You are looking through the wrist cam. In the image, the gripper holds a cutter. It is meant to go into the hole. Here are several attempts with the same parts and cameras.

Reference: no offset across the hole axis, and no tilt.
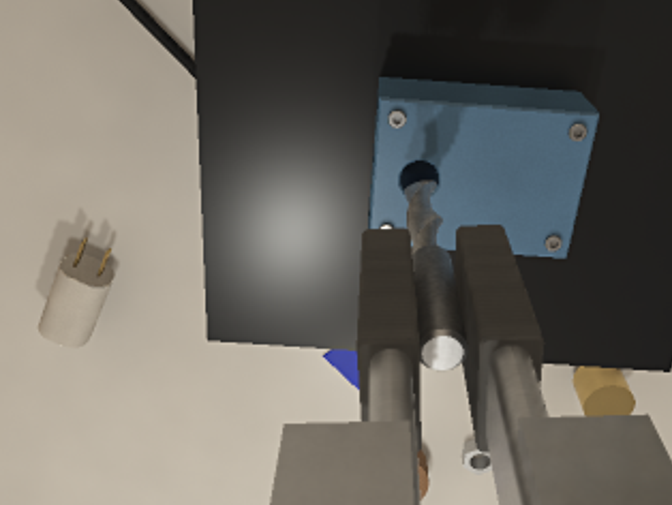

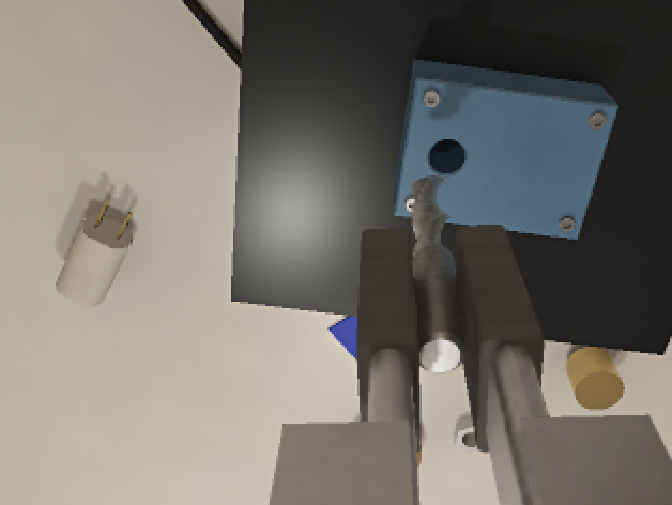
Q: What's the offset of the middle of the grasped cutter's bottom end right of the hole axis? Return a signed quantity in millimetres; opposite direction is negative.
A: -7

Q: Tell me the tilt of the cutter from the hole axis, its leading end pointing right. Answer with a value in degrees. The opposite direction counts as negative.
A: 1.1

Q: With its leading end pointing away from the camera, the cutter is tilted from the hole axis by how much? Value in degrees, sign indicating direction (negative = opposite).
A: -0.6

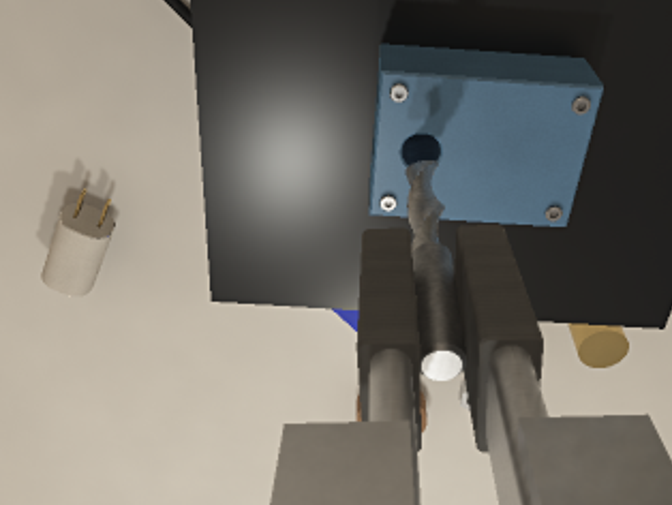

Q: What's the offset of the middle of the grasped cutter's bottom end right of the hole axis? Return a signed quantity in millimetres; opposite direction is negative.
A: 0

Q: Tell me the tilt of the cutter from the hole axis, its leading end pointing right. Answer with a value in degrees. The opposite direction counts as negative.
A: 0.4

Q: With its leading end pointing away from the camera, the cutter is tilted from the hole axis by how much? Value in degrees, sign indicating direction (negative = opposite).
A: -0.1

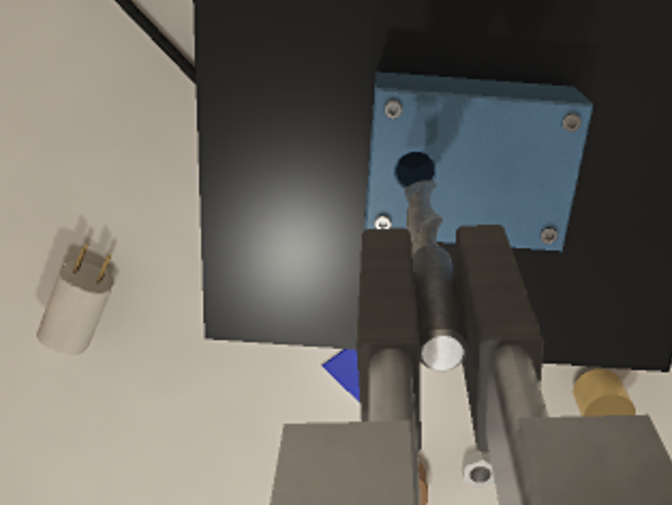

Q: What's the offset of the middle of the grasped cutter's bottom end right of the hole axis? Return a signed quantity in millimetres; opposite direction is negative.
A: 1

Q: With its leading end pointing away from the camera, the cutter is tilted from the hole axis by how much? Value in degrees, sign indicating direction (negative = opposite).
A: -2.4

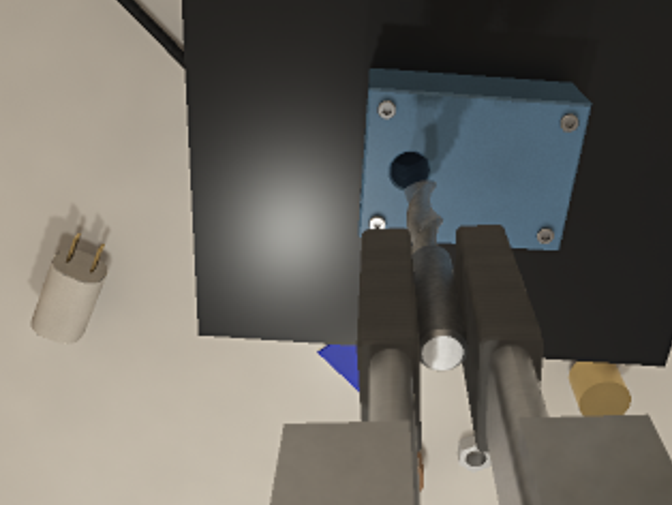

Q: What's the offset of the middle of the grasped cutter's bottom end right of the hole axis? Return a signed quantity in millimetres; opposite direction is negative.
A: 2

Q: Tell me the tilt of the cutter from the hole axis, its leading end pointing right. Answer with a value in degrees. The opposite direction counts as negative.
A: 0.0

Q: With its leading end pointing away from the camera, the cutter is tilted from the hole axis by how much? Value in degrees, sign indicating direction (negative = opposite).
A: 0.0

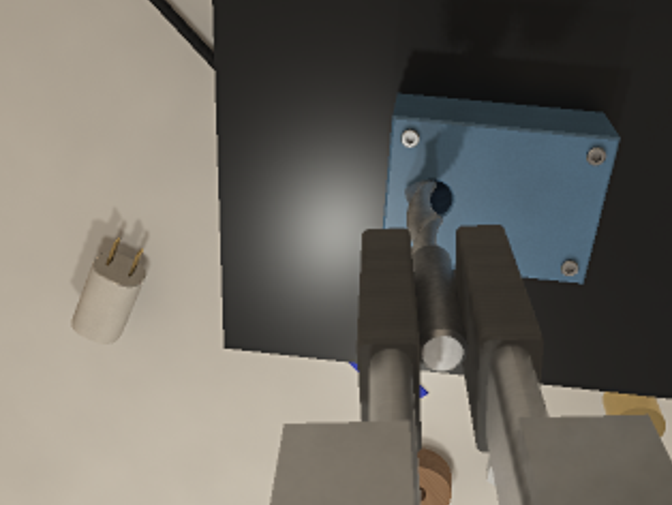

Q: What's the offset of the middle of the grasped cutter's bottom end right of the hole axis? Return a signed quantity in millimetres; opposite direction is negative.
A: -4

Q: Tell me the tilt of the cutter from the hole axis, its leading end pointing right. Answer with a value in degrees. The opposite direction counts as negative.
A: -4.5

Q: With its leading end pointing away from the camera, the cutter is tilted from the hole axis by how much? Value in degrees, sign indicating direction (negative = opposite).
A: 0.3

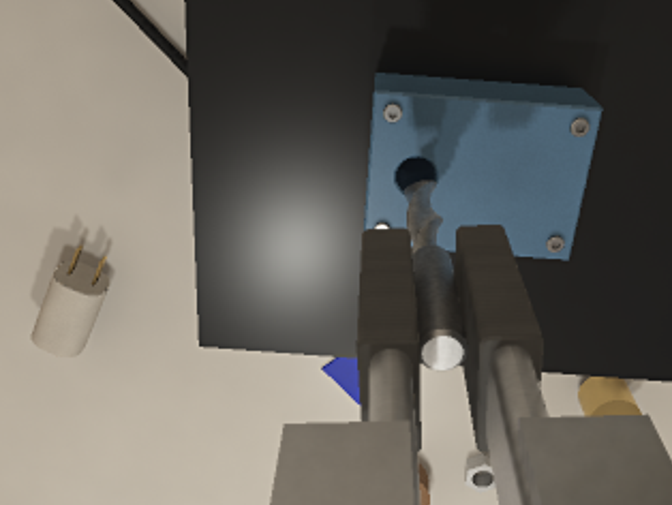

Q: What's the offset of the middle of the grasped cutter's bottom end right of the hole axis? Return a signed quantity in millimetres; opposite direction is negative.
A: 1

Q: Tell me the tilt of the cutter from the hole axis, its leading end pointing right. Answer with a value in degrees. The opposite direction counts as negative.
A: -0.4

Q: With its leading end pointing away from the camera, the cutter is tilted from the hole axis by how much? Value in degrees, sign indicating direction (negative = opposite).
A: -1.8

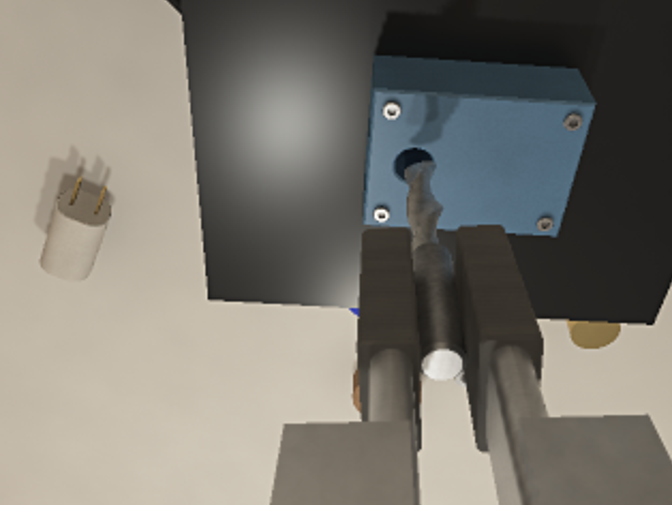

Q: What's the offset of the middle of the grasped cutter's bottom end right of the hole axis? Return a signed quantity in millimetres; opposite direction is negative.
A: 2

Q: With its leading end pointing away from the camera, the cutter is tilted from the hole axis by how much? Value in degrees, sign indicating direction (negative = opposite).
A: 4.2
